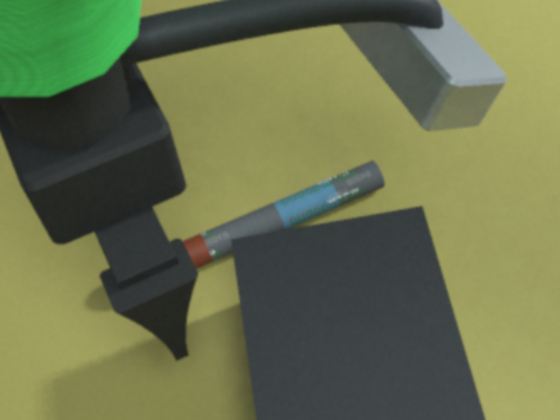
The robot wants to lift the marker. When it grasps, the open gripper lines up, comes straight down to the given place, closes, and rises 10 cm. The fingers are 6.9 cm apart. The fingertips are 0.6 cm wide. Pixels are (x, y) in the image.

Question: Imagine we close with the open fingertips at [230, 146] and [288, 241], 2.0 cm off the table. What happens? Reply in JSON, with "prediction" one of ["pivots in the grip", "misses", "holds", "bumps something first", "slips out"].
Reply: {"prediction": "misses"}
